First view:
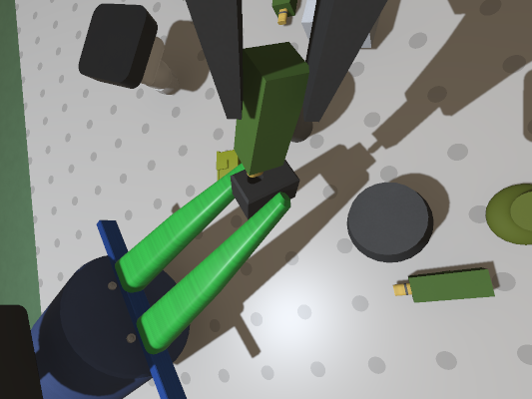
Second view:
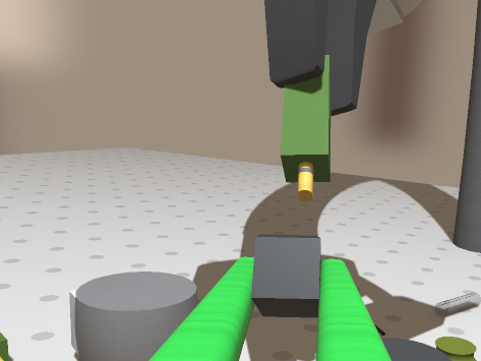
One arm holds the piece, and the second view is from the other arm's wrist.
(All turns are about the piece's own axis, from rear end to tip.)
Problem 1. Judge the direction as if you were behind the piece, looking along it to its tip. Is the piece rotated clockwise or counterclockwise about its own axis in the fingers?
counterclockwise
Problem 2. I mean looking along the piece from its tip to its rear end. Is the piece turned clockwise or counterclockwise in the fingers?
clockwise
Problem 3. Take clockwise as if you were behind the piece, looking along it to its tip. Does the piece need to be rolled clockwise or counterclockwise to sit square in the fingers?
clockwise
